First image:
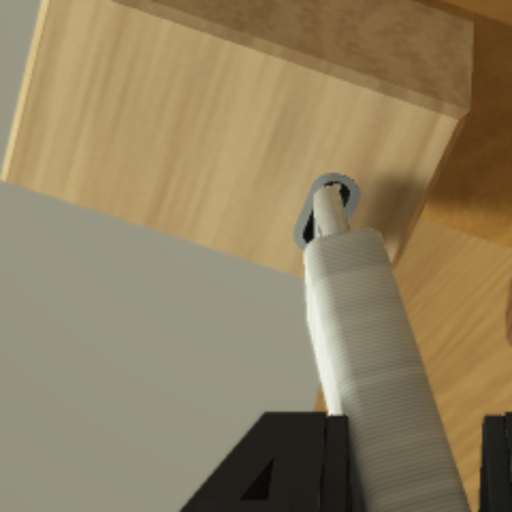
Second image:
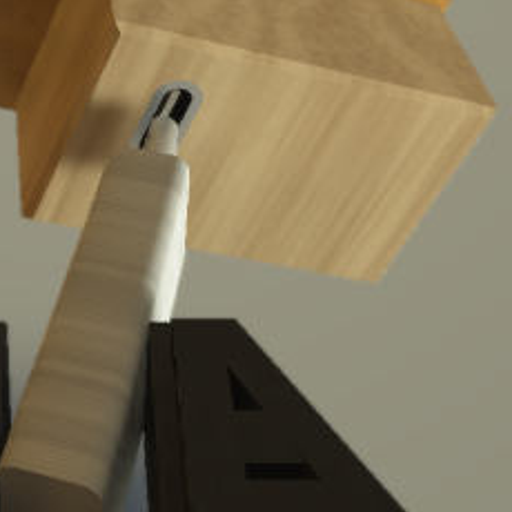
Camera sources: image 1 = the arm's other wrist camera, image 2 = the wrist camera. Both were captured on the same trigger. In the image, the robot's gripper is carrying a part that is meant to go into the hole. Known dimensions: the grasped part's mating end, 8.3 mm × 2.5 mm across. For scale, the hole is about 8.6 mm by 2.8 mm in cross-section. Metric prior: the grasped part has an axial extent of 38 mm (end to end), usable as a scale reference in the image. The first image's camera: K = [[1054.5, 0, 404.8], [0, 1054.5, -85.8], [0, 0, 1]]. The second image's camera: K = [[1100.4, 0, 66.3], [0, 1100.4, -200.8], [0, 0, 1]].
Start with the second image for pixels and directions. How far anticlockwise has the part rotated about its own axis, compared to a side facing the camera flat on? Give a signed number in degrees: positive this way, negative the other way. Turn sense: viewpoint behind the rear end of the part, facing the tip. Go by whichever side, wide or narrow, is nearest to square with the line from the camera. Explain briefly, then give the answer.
Across its tip, its midline runs from [150, 149] to [176, 154]
Square to the camera, that would run from [150, 147] to [176, 156]
So it's rolled about 11° anticlockwise
Answer: 11
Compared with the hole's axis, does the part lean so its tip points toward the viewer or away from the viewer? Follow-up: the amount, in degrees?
away, 11 deg
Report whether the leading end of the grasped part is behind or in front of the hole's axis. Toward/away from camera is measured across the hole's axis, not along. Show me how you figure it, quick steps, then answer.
The second image: tip at [163, 151], hole at [165, 122]
The first image: tip at [326, 215], hole at [326, 214]
Let g be the gap along the axis, d the offset away from the second image's camera, and s the offset to the right in the second image
s ≈ -0.7 mm
In the second image it looks 2.5 mm out along the axis: 0.72 g + 0.7 d = 2.5
In the first image it looks 0.1 mm out along the axis: 0.67 g - 0.69 d + 0.28 s = 0.1
Solving: g = 2.0 mm, d = 1.5 mm
Answer: behind
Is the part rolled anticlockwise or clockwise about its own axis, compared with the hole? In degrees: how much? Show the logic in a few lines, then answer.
Across its tip, its midline runs from [150, 149] to [176, 154]
Matched to the hole, that would run from [151, 145] to [175, 157]
So it's rolled about 20° anticlockwise
Answer: anticlockwise, 20 deg
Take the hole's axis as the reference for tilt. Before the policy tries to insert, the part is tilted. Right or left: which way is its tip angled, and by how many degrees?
Right, 18 degrees
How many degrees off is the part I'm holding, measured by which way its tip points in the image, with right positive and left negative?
18°
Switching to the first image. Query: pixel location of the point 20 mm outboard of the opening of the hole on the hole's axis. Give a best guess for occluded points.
[289, 387]
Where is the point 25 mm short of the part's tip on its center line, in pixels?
[395, 467]
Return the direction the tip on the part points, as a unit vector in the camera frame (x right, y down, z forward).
[-0.27, -0.52, 0.81]
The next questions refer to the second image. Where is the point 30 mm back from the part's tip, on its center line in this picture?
[80, 433]
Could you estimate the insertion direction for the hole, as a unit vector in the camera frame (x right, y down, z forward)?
[-0.08, -0.48, 0.88]
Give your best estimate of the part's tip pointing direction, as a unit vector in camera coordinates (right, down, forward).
[0.27, -0.35, 0.90]
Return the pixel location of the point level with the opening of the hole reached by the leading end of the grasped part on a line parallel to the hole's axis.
[160, 135]
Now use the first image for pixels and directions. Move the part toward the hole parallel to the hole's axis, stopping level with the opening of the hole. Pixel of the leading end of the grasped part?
[329, 201]
